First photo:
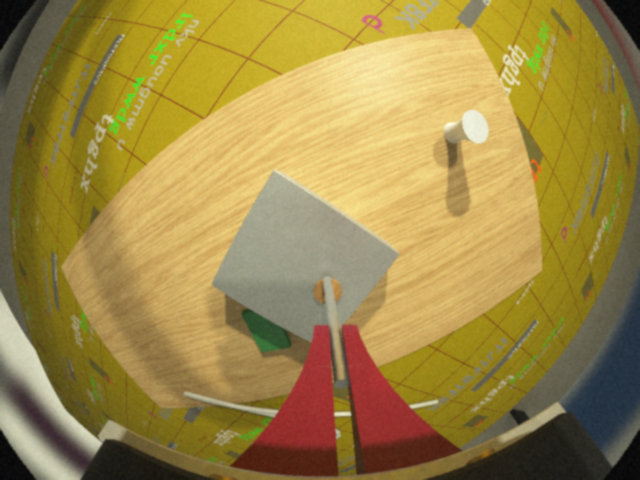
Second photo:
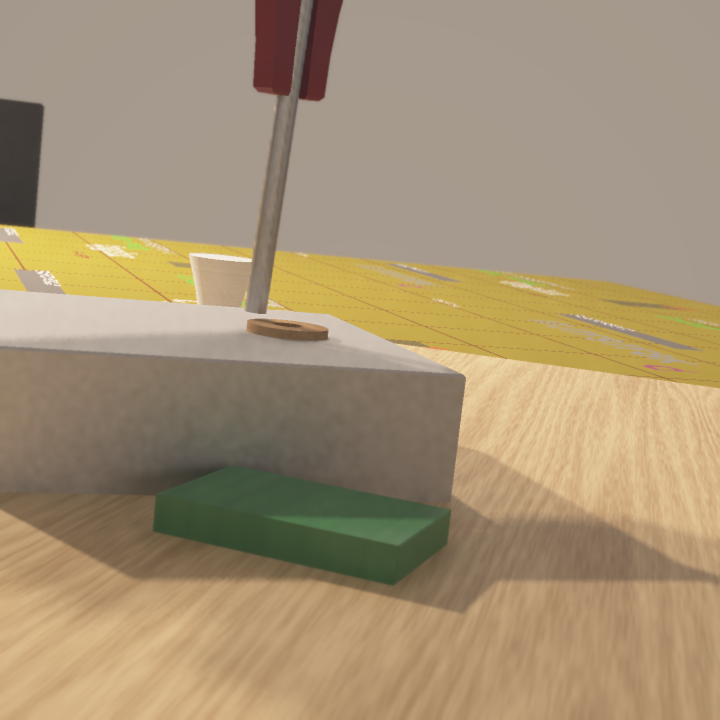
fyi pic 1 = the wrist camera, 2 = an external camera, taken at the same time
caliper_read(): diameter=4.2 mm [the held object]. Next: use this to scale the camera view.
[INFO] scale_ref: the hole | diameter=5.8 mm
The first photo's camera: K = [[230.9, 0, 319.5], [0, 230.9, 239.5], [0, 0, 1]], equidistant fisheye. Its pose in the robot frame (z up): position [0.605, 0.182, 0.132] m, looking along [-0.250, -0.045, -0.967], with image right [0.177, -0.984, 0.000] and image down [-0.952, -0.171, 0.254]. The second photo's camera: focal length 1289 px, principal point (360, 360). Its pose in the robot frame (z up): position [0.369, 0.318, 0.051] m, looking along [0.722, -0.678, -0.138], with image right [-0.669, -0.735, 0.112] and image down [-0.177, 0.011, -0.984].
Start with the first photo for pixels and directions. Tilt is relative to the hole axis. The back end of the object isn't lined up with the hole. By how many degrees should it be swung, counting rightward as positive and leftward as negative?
-2°
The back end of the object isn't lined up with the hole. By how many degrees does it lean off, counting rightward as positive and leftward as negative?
+2°
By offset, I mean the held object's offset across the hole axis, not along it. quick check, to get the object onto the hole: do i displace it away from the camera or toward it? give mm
away from the camera, 7.8 mm
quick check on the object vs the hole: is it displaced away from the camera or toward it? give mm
toward the camera, 7.8 mm
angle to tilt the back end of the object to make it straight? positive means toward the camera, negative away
+2°
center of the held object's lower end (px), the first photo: (327, 279)
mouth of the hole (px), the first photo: (327, 292)
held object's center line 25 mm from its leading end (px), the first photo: (330, 306)
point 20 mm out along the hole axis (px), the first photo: (329, 312)
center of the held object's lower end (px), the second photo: (255, 312)
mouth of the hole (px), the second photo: (287, 324)
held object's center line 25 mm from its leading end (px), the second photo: (275, 178)
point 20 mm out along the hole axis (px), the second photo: (299, 216)
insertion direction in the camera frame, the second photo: [-0.11, 0.98, 0.14]
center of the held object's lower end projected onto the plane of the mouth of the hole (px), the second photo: (254, 318)
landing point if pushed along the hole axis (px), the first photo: (326, 278)
